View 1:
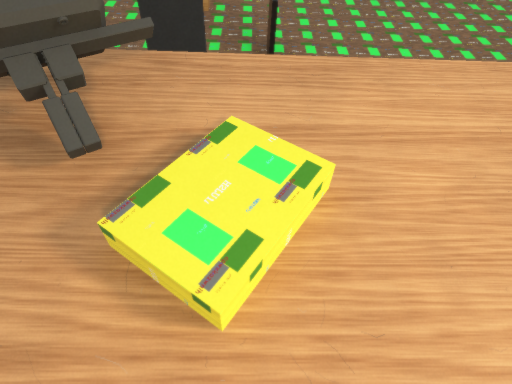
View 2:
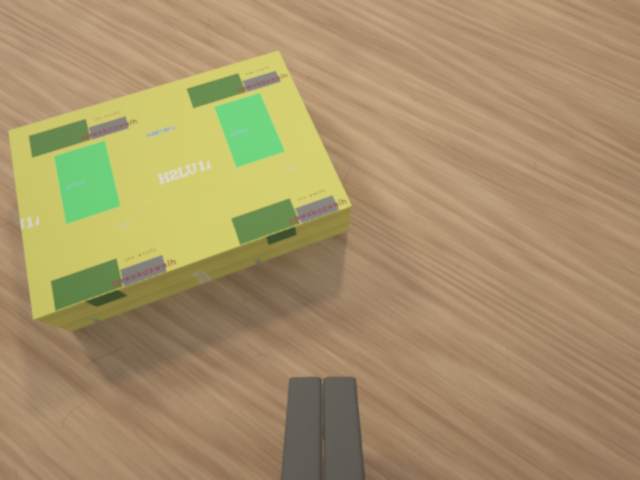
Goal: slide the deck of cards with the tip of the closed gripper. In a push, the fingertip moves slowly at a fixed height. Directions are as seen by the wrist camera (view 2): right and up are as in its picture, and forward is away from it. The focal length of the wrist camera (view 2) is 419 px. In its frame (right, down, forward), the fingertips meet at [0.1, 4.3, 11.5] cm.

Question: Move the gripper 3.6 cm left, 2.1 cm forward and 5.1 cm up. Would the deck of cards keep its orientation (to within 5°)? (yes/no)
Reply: yes
